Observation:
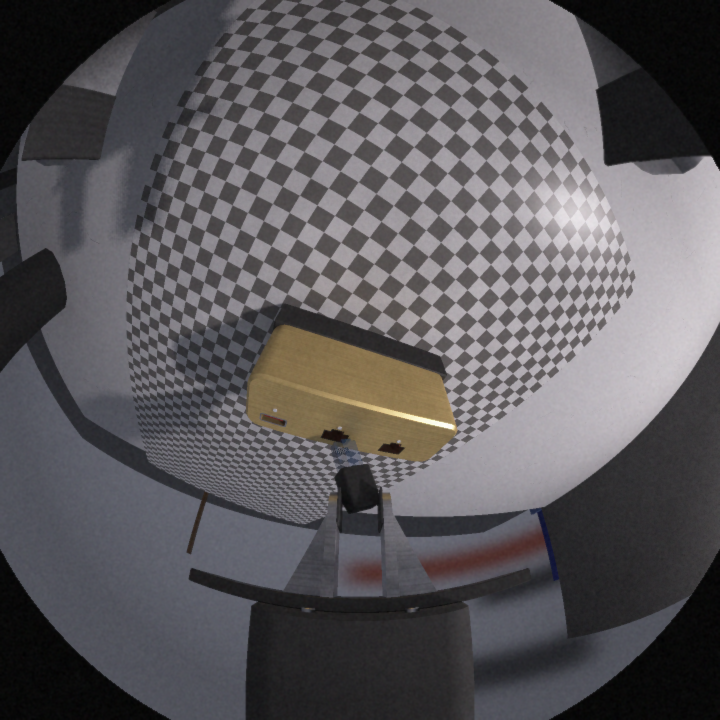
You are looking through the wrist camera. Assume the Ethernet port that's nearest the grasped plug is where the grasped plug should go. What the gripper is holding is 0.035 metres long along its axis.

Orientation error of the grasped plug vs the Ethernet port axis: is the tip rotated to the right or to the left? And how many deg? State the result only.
20° left

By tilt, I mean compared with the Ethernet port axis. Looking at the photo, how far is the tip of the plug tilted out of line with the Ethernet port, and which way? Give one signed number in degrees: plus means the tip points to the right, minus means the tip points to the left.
-20°

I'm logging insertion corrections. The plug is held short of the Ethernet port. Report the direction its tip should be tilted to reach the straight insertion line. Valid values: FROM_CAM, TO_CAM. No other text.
FROM_CAM

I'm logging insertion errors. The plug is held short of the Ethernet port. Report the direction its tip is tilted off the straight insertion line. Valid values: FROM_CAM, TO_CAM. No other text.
TO_CAM

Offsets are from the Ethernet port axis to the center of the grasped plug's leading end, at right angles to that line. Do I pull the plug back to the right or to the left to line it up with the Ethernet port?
left

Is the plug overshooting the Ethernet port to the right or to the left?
right

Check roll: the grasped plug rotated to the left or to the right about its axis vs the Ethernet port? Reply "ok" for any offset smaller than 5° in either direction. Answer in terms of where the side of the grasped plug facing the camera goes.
ok

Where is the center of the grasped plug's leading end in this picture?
(342, 444)

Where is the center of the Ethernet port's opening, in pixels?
(334, 436)

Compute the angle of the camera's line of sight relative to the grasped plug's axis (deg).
66
